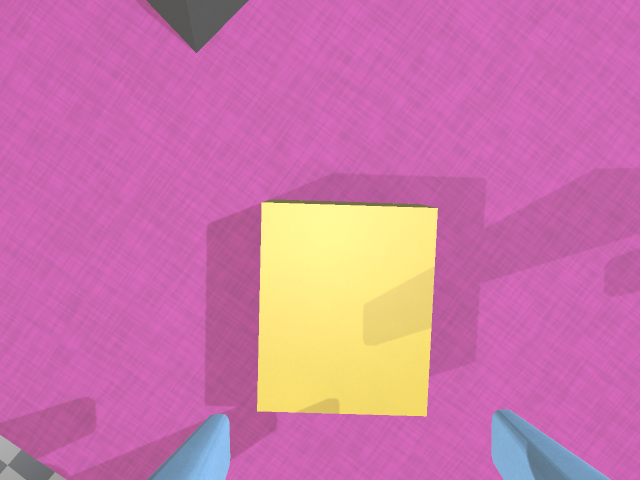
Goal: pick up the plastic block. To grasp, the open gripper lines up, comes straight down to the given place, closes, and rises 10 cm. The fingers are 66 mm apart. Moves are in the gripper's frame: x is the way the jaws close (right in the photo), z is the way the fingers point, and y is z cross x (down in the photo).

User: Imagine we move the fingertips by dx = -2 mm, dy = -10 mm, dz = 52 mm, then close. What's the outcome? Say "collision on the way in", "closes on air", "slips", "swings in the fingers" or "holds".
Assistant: closes on air

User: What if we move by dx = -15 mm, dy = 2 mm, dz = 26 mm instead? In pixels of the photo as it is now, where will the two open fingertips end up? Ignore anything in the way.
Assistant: (193, 407) and (414, 404)
